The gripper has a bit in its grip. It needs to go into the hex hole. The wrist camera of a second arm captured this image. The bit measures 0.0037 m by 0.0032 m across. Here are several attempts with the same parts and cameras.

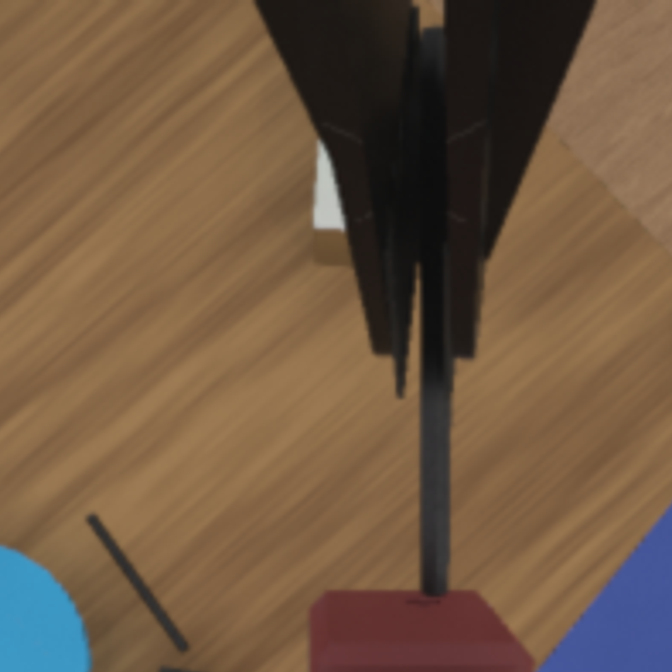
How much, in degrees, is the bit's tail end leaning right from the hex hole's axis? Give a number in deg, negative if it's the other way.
-2
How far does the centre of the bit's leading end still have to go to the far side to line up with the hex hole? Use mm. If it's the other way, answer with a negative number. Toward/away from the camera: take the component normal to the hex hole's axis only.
-3
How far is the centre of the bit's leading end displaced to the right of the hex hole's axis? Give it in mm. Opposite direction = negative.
1
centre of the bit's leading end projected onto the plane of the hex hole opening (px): (434, 595)
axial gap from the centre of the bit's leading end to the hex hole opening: 0 mm

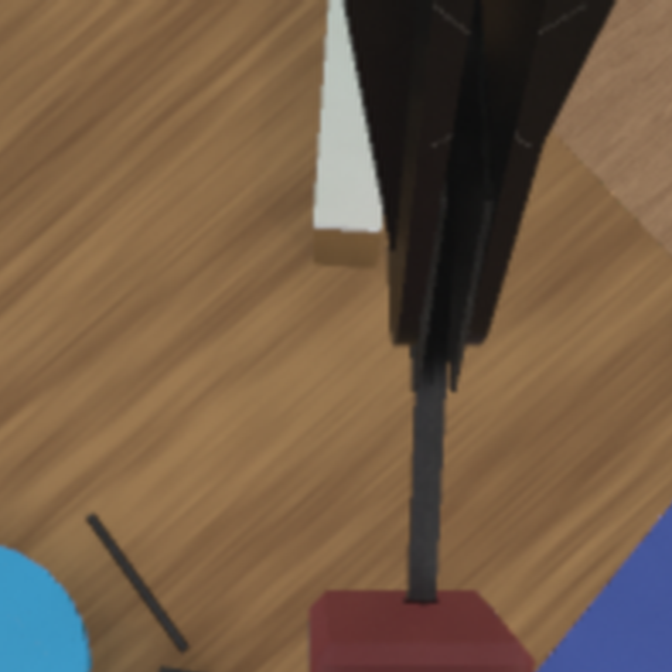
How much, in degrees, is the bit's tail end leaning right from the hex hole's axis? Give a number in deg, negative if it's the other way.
0
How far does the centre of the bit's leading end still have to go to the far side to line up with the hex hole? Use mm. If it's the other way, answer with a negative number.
0
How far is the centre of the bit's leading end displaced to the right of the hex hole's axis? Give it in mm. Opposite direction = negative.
0
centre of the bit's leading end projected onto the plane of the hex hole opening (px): (421, 600)
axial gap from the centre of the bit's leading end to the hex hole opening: 0 mm

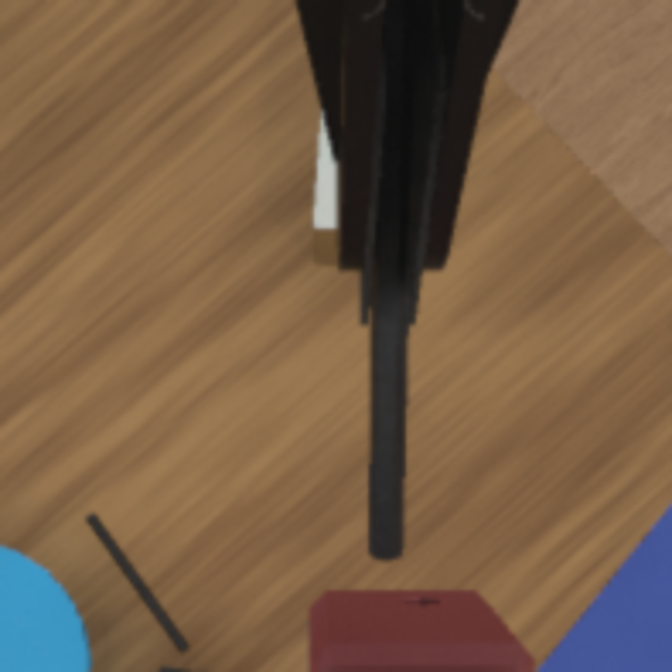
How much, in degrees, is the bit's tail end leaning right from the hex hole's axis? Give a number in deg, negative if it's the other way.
-1
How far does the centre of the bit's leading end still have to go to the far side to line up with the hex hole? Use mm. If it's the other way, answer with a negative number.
7
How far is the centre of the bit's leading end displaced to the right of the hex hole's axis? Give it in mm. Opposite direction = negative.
-4
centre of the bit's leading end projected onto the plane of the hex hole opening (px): (384, 612)
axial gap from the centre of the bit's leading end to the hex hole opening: 6 mm

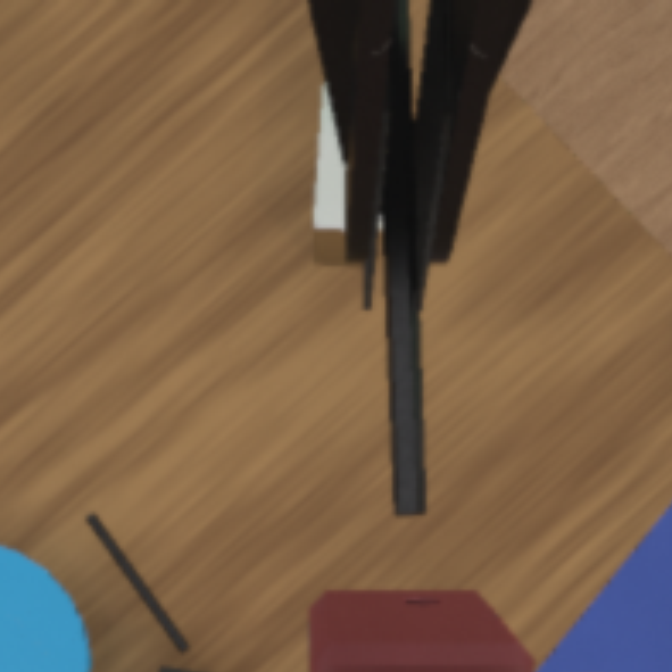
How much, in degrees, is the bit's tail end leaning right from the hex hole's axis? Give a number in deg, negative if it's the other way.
-5
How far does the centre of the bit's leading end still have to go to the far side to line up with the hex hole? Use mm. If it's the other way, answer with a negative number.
0
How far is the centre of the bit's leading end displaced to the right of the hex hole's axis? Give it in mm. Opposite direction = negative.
-2
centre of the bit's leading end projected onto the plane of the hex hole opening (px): (407, 600)
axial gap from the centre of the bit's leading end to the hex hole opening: 9 mm

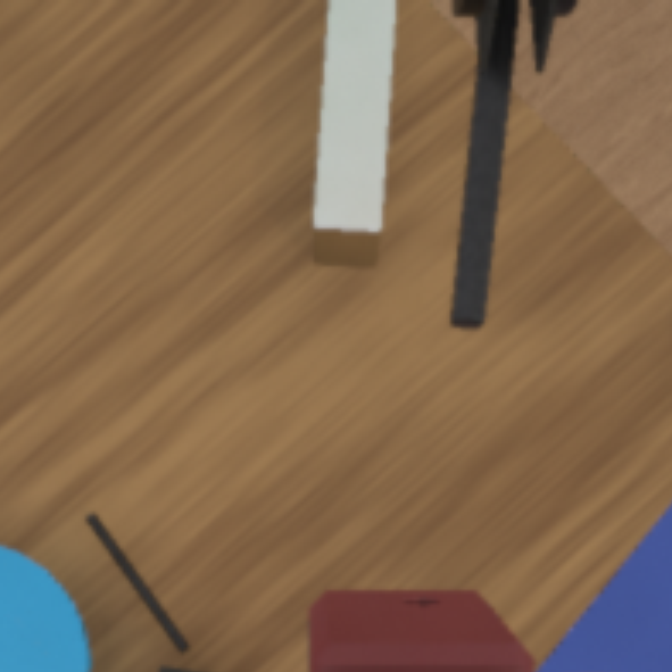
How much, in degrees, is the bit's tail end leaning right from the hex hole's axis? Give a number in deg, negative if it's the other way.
3
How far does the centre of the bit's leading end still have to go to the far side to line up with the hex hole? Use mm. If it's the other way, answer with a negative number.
5
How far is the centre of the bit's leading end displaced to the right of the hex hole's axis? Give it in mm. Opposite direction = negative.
3
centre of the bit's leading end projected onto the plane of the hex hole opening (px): (451, 609)
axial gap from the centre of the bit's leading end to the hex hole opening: 28 mm

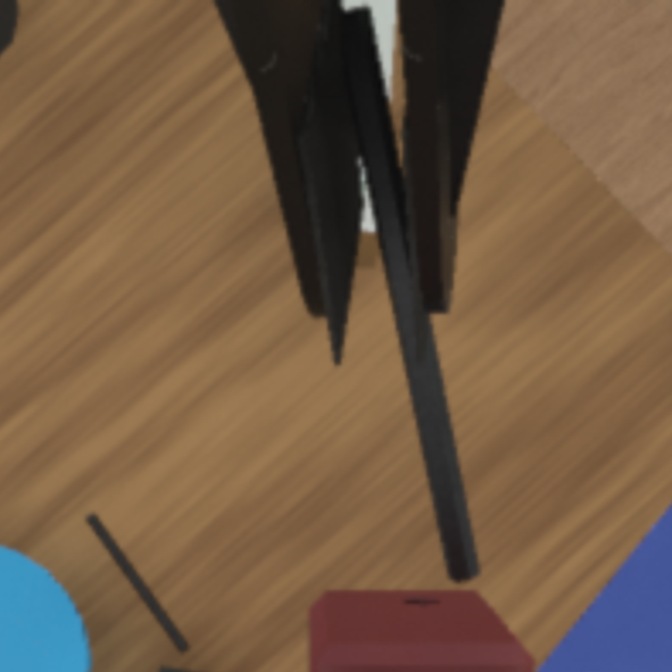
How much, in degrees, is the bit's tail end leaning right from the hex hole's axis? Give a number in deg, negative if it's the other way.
-14
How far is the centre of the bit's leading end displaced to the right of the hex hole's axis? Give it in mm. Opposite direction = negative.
5
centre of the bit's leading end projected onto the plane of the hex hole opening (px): (463, 601)
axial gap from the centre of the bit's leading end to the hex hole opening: 3 mm

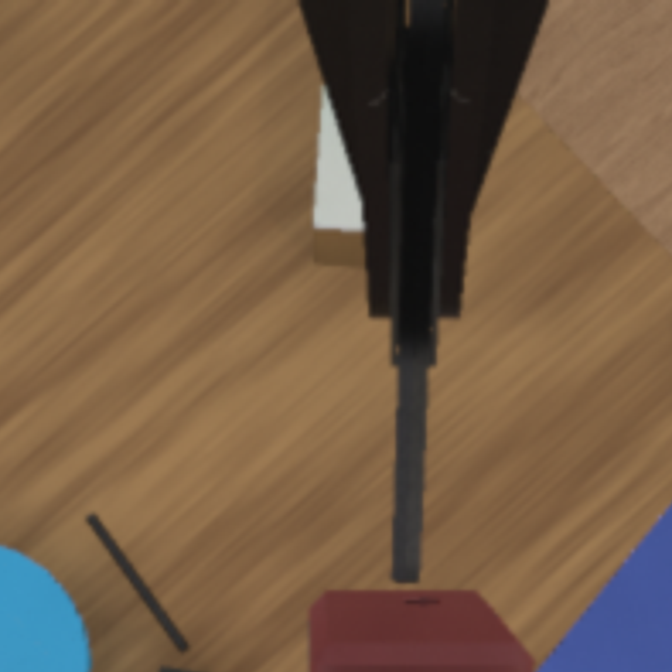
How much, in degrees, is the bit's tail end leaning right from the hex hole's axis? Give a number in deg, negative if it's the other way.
0
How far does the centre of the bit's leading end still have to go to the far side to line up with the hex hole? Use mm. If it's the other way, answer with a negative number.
1
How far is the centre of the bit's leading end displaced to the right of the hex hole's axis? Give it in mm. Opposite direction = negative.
-2
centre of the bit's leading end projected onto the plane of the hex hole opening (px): (404, 602)
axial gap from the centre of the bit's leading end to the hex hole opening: 2 mm

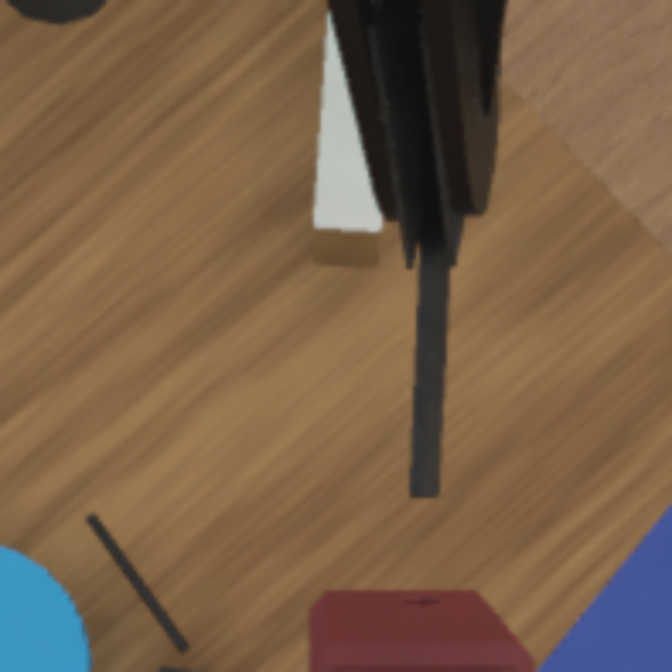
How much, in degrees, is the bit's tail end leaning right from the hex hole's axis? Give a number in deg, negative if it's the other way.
0
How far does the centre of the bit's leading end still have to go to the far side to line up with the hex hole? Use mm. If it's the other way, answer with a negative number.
-2
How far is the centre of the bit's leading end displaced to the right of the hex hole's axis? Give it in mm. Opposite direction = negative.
0
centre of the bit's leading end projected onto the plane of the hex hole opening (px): (419, 597)
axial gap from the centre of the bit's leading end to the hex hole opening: 11 mm
